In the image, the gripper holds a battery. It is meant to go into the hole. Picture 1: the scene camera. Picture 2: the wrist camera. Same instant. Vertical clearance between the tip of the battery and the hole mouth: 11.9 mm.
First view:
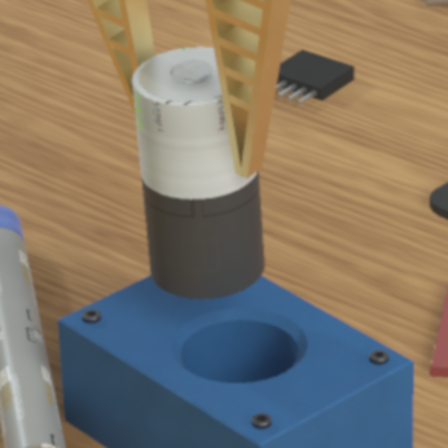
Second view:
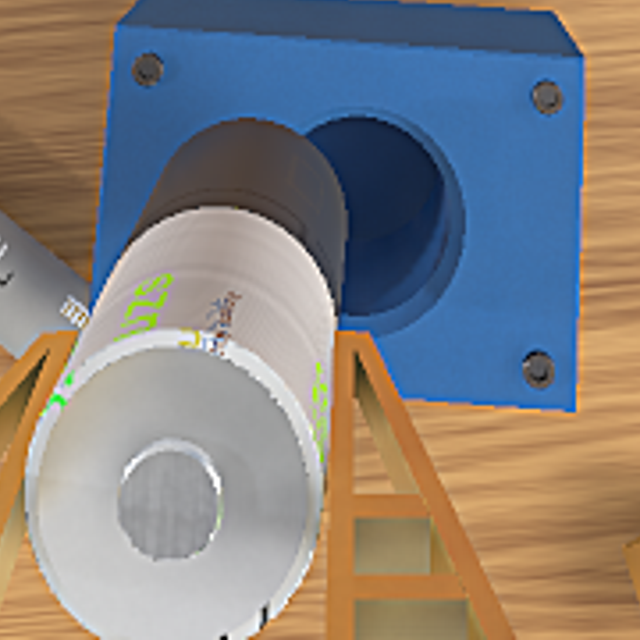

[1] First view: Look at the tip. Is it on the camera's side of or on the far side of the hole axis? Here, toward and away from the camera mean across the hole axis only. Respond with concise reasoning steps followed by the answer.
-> The first view: tip at [207, 268], hole at [239, 344]
The second view: tip at [248, 220], hole at [357, 220]
Let g be the gap along the axis, d the offset away from the first view's camera, and s the offset to the right in the first view
s ≈ -6.6 mm
In the first view it looks 17.3 mm out along the axis: 0.83 g + 0.55 d = 17.3
In the second view it looks 0.5 mm out along the axis: 0.37 g - 0.63 d - 0.69 s = 0.5
Solving: g = 11.9 mm, d = 13.4 mm
Answer: far side
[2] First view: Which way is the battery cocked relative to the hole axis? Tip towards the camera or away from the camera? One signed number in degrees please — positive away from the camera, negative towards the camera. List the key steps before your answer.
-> If it were straight, the battery would be seen about 58° from end-on
It's seen about 58° from end-on
Its back end leans 58 - 58 = 0°
Answer: 0
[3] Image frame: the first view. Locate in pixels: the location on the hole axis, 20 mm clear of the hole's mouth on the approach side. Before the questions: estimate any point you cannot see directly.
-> [237, 269]
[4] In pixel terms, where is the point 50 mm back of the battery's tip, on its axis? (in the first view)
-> [192, 74]
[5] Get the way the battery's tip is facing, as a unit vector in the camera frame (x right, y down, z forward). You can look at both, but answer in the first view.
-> [0.04, 0.85, 0.53]
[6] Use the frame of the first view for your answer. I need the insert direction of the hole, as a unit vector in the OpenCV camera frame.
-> [0.00, 0.85, 0.52]
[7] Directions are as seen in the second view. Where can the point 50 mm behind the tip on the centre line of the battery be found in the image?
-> [172, 494]
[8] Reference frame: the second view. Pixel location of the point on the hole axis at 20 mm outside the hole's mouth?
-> [355, 290]
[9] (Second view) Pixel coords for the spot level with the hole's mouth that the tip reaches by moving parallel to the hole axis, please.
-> [257, 184]
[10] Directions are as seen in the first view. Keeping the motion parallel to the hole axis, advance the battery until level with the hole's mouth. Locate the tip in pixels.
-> [209, 313]
